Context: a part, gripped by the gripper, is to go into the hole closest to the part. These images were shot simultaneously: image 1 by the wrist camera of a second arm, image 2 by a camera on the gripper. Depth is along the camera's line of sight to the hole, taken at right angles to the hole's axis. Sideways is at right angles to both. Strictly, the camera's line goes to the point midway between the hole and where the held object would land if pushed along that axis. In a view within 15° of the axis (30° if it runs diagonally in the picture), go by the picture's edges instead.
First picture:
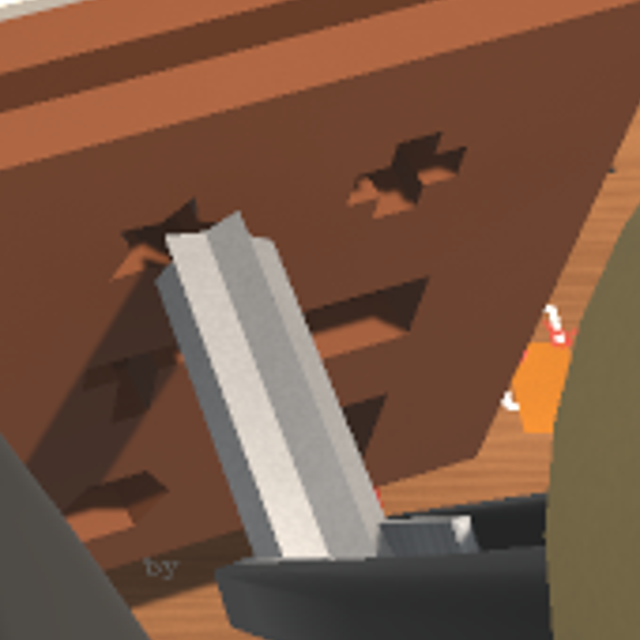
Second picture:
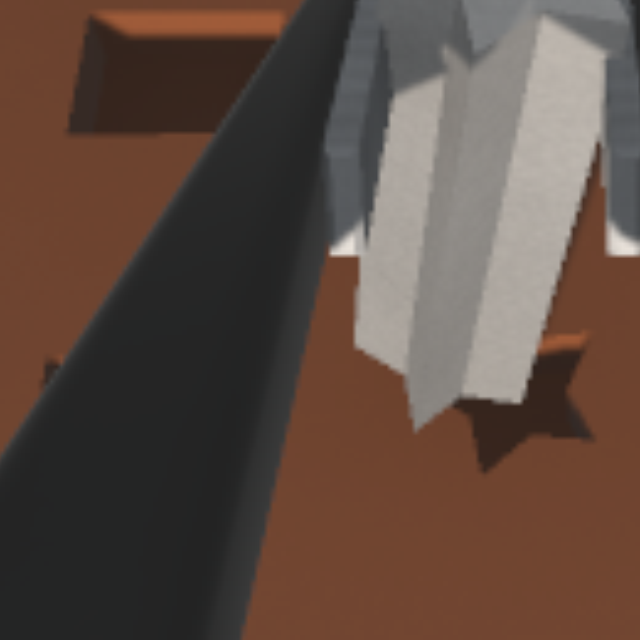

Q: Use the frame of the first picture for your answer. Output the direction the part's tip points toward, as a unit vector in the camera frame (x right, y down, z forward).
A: [-0.18, -0.76, 0.62]
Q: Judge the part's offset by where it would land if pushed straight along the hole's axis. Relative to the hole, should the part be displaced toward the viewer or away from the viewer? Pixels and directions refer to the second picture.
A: Toward the viewer
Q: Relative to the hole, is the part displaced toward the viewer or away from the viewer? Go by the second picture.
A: Away from the viewer
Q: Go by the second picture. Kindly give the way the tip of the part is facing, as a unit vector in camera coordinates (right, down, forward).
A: [-0.15, 0.54, 0.83]
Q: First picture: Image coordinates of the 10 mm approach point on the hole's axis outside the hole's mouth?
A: (200, 304)
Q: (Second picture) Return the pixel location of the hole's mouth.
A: (514, 386)
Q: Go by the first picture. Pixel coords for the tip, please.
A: (210, 250)
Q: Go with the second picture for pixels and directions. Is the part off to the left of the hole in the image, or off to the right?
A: It's off to the left.
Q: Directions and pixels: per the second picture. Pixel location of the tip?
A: (447, 349)
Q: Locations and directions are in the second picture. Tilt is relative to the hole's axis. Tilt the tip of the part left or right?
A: Right
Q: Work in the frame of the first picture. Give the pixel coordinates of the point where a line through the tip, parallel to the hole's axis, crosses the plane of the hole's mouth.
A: (207, 244)
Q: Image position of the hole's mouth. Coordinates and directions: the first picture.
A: (166, 242)
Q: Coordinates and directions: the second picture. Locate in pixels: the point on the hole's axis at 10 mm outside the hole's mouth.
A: (512, 337)
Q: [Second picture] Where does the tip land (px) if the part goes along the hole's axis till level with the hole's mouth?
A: (447, 354)
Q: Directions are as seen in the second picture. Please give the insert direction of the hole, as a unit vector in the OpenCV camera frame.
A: [-0.02, 0.55, 0.84]
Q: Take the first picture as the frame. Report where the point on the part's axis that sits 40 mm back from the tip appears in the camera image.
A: (316, 526)
